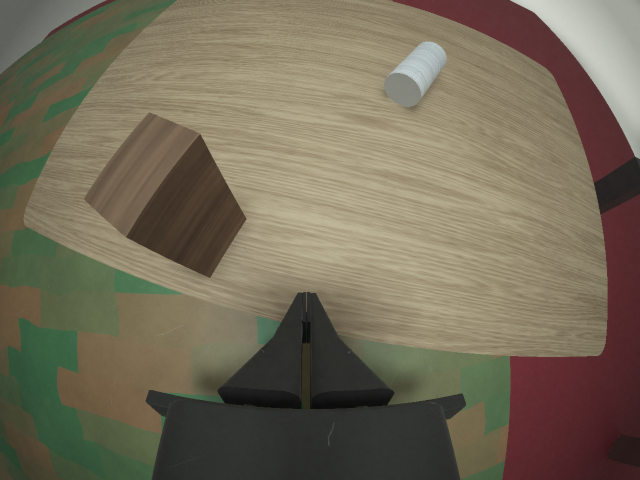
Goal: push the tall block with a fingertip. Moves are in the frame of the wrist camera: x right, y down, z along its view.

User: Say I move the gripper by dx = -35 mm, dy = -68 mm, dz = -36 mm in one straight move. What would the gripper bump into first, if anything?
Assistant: The tall block
